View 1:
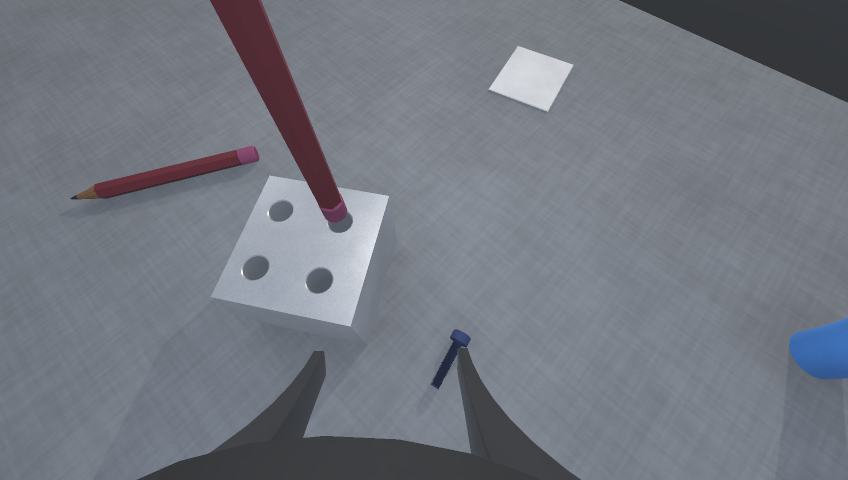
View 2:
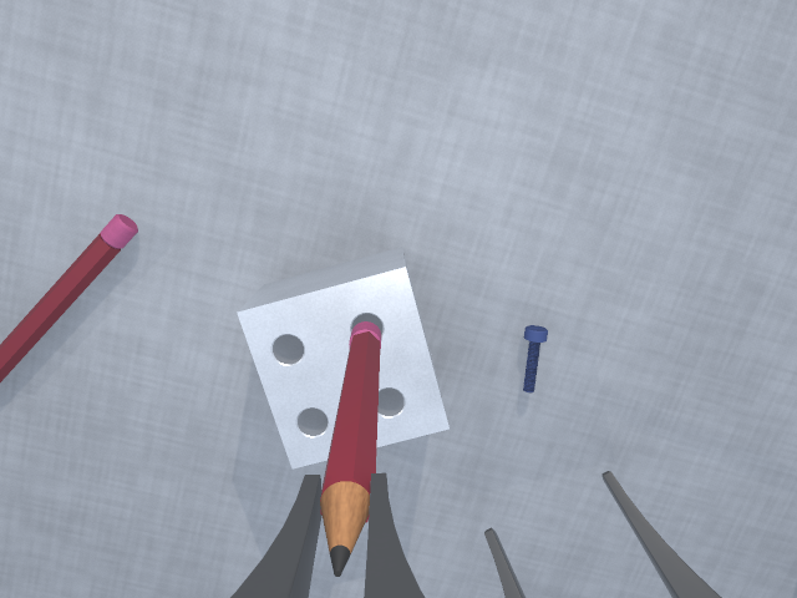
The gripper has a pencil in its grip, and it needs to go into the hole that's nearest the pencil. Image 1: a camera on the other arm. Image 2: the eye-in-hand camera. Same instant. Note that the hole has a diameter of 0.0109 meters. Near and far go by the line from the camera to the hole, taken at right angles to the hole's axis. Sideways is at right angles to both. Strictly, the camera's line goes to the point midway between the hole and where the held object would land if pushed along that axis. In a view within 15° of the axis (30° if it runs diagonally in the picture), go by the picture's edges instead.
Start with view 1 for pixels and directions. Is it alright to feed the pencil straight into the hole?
Yes. It's lined up and straight, so slide it straight in.
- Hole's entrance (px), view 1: (339, 221)
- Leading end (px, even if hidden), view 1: (336, 213)
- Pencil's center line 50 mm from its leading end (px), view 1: (297, 129)
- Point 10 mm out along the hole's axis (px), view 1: (334, 209)
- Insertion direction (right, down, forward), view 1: [0.01, 0.44, 0.90]
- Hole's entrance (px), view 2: (367, 329)
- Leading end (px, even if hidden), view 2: (366, 335)
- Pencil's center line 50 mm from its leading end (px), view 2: (358, 397)
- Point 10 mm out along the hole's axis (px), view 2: (366, 338)
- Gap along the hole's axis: 7.1 mm
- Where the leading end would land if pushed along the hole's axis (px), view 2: (366, 329)
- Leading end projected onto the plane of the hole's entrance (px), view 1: (339, 221)
